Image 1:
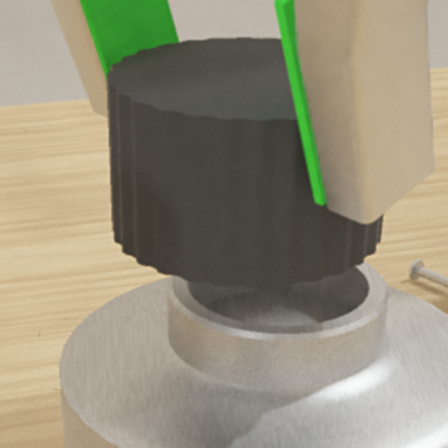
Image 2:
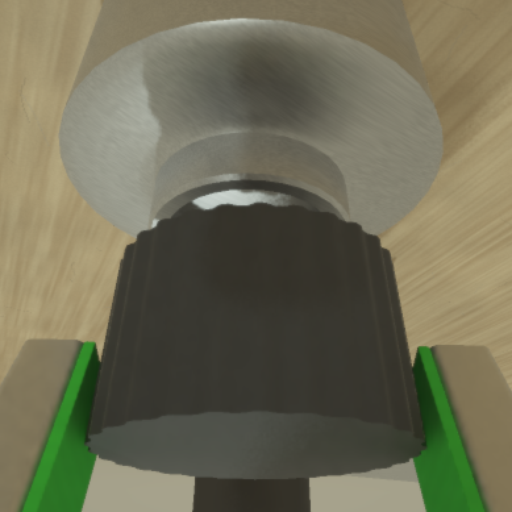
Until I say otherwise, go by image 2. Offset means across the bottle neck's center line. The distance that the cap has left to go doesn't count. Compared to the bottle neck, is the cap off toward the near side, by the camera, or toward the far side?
Toward the near side, 7.0 mm.

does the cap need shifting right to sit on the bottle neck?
no

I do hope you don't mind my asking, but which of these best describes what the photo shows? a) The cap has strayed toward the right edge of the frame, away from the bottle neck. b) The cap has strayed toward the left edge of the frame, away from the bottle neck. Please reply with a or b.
a

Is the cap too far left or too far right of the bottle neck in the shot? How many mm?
Right, 1.4 mm
